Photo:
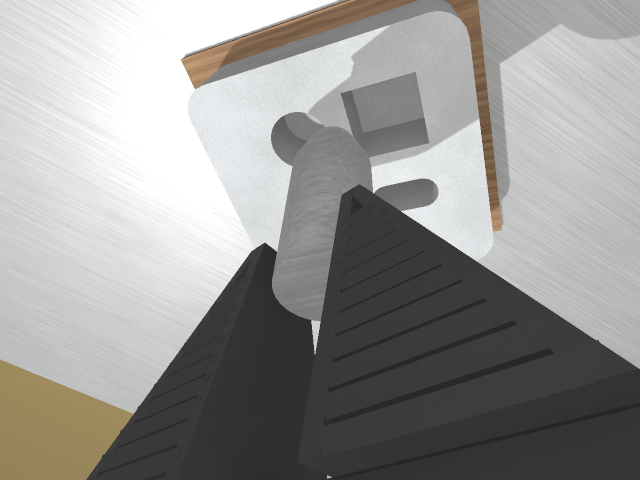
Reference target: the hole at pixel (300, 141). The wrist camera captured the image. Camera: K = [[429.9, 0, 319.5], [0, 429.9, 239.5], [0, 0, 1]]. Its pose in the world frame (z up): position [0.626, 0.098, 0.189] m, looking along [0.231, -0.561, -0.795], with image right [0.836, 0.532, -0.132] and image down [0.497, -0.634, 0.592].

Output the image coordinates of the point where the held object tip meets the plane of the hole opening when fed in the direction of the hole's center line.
(342, 112)
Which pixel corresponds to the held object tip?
(333, 146)
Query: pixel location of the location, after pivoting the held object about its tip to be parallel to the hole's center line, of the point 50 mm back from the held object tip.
(308, 241)
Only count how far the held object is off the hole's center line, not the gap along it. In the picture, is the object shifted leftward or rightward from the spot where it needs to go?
It's shifted rightward.
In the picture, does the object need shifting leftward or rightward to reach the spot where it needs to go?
It needs shifting leftward.
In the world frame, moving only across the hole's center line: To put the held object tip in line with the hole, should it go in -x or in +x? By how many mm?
-x, 6.9 mm
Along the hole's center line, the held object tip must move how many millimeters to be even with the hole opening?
30.8 mm
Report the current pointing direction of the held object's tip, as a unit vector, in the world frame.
[-0.12, 0.03, -0.99]
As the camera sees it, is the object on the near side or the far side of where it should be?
the near side
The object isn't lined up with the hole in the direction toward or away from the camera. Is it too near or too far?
Too near
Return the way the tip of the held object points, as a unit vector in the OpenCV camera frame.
[0.05, -0.66, 0.75]
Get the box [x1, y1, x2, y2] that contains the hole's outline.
[270, 112, 329, 167]
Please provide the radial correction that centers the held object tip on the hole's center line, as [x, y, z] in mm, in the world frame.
[-6.9, -19.1, 0.0]
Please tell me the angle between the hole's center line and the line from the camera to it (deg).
26°
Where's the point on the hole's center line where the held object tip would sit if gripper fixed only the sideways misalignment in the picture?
(284, 178)
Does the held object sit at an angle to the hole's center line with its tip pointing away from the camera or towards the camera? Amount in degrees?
Towards, 3°
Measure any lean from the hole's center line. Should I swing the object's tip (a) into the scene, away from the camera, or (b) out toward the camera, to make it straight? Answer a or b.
a
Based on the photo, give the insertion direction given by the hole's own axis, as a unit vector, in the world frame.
[0.00, 0.00, -1.00]
